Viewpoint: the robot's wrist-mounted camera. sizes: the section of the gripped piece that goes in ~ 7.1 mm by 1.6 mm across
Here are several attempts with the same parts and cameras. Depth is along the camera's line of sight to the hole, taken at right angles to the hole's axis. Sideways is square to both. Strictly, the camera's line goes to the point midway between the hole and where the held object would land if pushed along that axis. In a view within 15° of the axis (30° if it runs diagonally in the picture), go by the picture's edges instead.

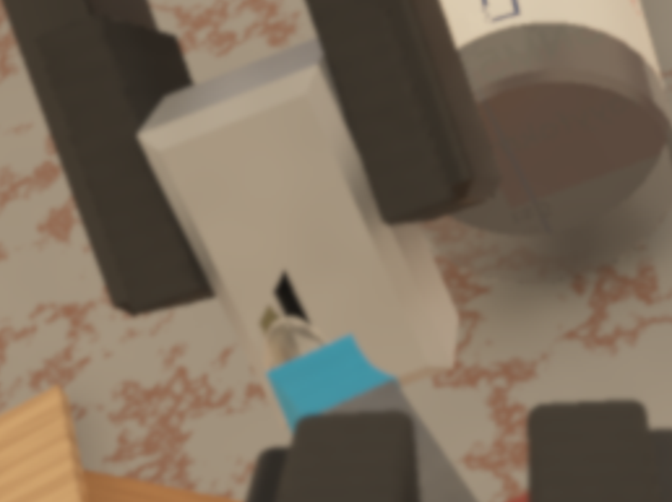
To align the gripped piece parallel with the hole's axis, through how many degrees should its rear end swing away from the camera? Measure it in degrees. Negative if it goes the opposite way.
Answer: 14
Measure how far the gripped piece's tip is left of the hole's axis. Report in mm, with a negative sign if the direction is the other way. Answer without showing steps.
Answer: 0.6
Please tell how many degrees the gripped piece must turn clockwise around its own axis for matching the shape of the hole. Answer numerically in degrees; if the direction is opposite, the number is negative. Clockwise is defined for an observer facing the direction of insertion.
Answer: -3
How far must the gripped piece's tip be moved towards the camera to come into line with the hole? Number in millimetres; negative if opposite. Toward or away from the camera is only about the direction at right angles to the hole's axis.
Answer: -1.3
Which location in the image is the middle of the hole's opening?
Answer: (292, 308)
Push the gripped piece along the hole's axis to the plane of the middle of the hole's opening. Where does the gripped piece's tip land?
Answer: (290, 295)
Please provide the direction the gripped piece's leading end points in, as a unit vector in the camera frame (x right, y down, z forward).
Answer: [-0.33, -0.27, 0.90]

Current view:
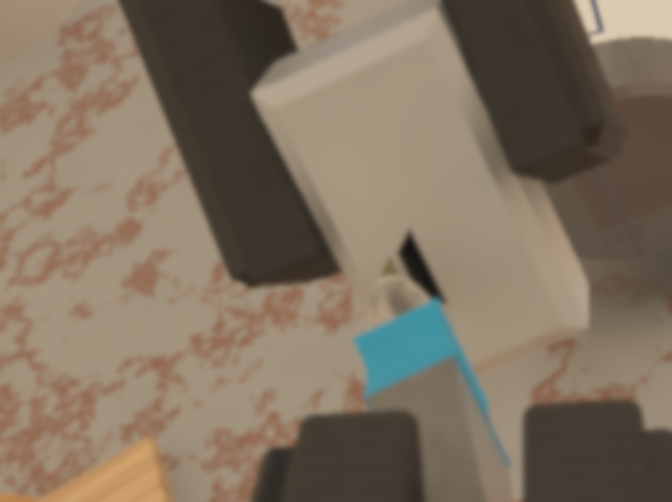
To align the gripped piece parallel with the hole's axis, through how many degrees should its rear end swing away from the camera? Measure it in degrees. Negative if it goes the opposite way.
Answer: 4
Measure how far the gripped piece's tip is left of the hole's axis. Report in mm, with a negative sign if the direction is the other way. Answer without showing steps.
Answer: 1.4
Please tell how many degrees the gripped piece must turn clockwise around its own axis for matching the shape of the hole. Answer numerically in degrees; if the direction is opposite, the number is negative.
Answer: -1
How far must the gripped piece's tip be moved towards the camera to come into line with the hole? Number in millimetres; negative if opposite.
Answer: 1.9
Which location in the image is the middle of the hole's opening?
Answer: (418, 271)
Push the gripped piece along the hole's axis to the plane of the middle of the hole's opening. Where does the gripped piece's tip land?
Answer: (399, 285)
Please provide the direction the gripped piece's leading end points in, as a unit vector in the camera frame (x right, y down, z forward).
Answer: [-0.15, -0.35, 0.93]

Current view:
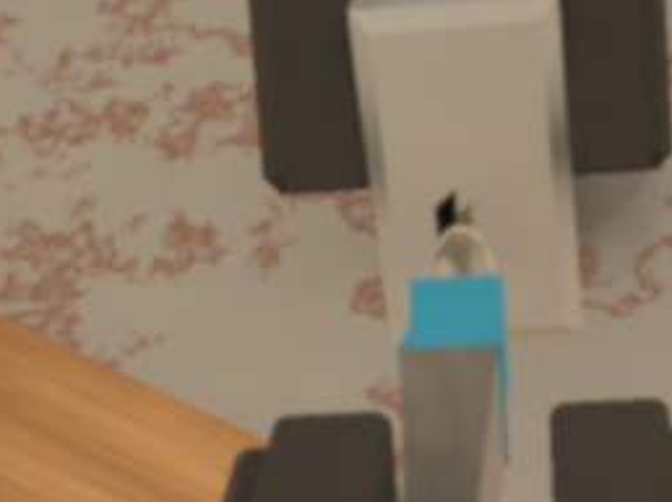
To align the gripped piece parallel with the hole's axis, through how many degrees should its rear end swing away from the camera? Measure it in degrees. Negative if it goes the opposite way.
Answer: 0
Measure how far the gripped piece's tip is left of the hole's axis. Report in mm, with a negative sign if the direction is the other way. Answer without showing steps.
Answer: -1.8
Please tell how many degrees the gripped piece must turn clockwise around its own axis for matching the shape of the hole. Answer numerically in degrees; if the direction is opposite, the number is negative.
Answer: -2
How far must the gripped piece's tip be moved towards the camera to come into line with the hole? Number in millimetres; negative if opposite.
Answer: -1.0
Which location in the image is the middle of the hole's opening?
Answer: (448, 231)
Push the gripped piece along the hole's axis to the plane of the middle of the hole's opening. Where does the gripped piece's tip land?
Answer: (467, 223)
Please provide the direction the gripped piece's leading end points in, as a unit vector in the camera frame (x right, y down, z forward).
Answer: [-0.01, -0.43, 0.90]
